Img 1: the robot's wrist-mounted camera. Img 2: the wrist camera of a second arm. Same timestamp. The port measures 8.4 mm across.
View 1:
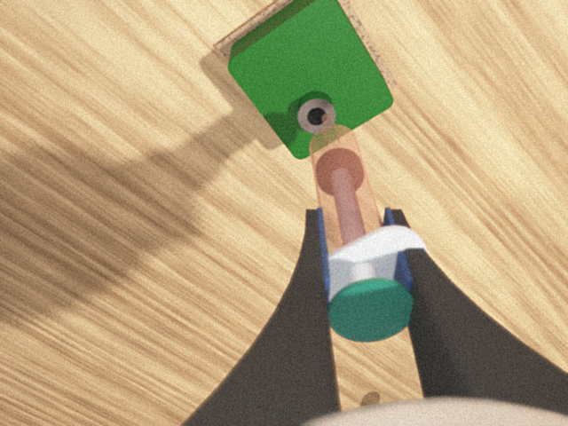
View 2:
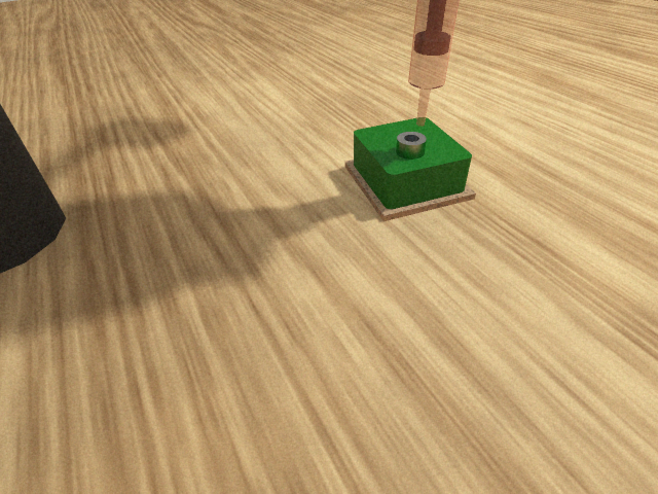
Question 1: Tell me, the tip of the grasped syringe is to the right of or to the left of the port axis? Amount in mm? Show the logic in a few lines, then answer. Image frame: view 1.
Tip at [327, 117], port at [316, 116]
Gap along the axis ≈ 7.3 mm
Pushed straight in, it lands at [325, 110]
Its miss has a component of 9.9 px to the right
Scale that way ≈ 2.36 px/mm
Offset = 9.9 / 2.36 = 4.2 mm
Answer: right, 4.2 mm

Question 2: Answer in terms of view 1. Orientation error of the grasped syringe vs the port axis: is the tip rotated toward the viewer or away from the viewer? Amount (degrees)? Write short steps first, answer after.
Tip at [327, 117]
50 mm back along its center line: [342, 185]
If it were straight, that would be at [339, 180]
The difference has a component of 4.8 px away from the viewer
At about 2.5 px/mm, that's 4.8 / 2.5 = 1.9 mm
Its back end leans asin(1.9 / 50) = 2° that way, so its tip points toward the viewer
Answer: toward, 2°

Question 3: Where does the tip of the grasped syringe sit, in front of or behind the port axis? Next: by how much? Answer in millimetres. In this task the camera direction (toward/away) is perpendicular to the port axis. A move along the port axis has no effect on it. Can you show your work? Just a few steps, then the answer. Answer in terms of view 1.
View 1: tip at [327, 117], port at [316, 116]
View 2: tip at [420, 124], port at [411, 138]
Let g be the gap along the axis, d the offset away from view 1's camera, and s the offset to the right in view 1
s ≈ 4.2 mm
In view 1 it looks 1.2 mm out along the axis: 0.42 g + 0.91 d - 0.02 s = 1.2
In view 2 it looks 7.6 mm out along the axis: 0.89 g - 0.45 d + 0.06 s = 7.6
Solving: g = 7.3 mm, d = -1.9 mm
Answer: in front, 1.9 mm
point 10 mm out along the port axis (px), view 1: [318, 126]
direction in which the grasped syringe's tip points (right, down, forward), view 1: [-0.04, -0.60, 0.80]
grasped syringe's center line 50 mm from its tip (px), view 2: [434, 24]
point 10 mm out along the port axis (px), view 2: [413, 121]
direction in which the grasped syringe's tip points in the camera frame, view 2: [0.03, 0.71, 0.70]
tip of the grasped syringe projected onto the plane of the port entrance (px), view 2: [418, 136]

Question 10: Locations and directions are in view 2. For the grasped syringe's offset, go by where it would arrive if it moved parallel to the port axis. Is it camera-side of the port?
No.

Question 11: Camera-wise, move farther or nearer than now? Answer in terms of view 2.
Nearer
